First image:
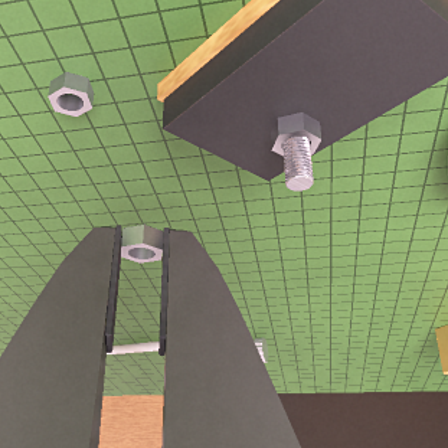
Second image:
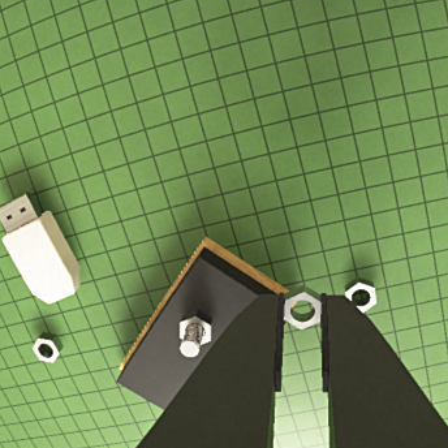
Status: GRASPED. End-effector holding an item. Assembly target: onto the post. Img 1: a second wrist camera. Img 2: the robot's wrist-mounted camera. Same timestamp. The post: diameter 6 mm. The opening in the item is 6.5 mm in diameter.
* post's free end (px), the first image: (299,184)
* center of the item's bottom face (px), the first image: (142,234)
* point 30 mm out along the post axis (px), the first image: (310,315)
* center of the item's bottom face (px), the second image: (302,302)
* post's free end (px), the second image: (189,349)
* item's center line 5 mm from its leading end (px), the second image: (302,311)
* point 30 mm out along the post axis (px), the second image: (169,410)
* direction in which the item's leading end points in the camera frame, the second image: [-0.02, -0.41, 0.91]
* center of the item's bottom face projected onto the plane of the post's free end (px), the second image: (302,296)
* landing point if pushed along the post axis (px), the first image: (143,218)
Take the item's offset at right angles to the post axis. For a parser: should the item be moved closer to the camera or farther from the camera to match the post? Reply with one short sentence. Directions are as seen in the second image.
It should be moved farther from the camera.
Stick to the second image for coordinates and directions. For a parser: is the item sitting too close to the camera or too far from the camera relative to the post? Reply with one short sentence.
It is too close to the camera.
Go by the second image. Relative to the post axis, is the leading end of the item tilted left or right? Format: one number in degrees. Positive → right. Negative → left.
0
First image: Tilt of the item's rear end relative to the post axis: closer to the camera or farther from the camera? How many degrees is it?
2° farther
